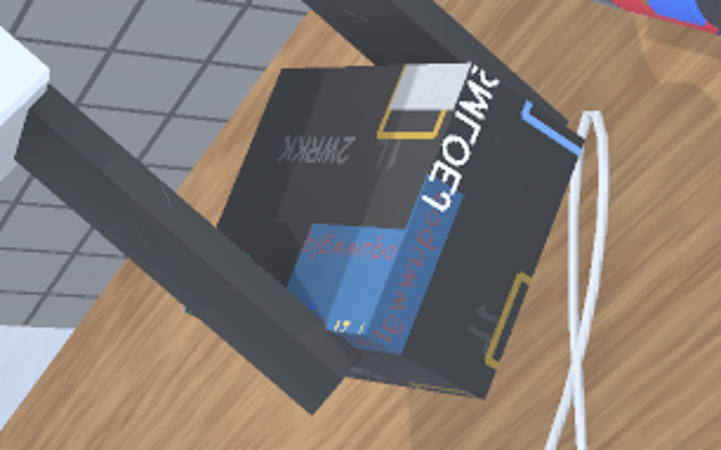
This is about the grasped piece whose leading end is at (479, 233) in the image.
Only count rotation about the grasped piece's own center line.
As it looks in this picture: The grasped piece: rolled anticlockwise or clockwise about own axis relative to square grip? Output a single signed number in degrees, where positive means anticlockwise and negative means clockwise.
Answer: 24
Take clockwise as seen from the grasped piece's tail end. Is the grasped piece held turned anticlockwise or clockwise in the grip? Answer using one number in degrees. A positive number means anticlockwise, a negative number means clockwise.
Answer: -24
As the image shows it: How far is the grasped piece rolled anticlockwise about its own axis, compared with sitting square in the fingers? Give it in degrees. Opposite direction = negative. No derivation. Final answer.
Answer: 24
